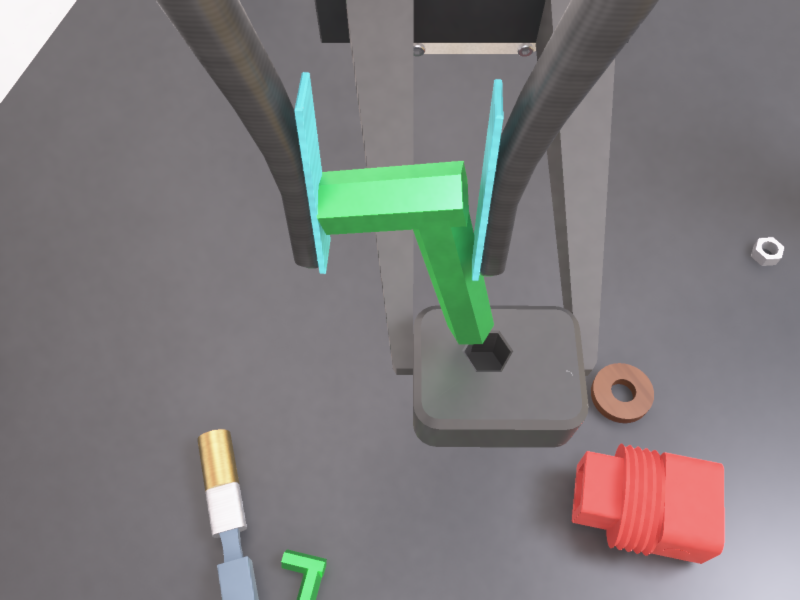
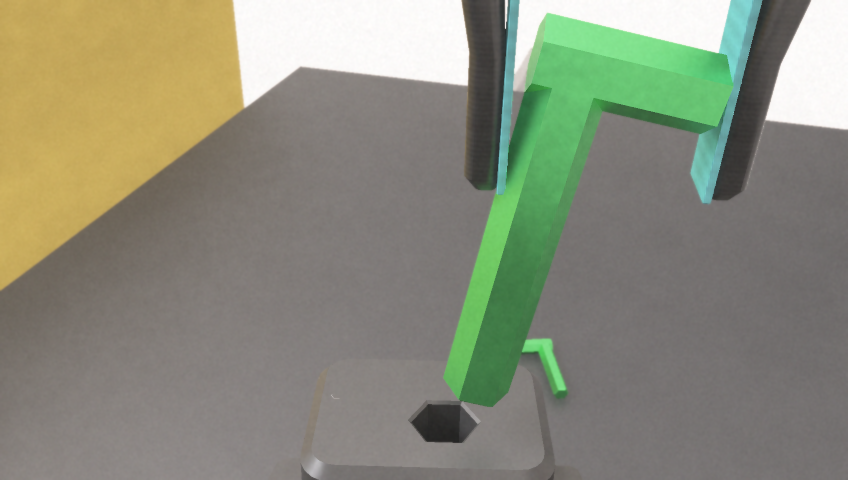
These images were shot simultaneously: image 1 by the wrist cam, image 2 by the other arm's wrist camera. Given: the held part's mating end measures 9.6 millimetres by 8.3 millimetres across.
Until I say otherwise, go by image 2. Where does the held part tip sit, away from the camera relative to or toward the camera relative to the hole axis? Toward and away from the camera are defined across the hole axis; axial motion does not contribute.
Toward
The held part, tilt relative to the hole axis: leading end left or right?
Left
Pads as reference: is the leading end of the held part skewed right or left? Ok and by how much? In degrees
Left, 11.3°
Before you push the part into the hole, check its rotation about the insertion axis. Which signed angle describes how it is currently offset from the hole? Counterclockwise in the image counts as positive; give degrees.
-2.7°
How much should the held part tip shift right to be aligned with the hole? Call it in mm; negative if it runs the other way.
-4.2
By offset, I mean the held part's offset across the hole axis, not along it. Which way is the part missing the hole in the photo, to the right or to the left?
It's missing it to the right.
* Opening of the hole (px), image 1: [487, 350]
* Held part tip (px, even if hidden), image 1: [471, 326]
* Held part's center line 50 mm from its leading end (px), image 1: [431, 189]
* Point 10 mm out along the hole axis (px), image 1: [492, 332]
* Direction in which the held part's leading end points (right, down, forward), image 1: [0.20, 0.44, 0.88]
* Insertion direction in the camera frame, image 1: [0.01, 0.44, 0.90]
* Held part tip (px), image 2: [474, 388]
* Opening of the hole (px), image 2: [444, 420]
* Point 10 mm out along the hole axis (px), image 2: [446, 366]
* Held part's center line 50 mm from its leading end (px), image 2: [579, 49]
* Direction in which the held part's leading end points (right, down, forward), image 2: [-0.21, 0.87, 0.45]
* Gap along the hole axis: 7.9 mm
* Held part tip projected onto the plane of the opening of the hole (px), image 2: [472, 431]
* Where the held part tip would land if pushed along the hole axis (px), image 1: [468, 341]
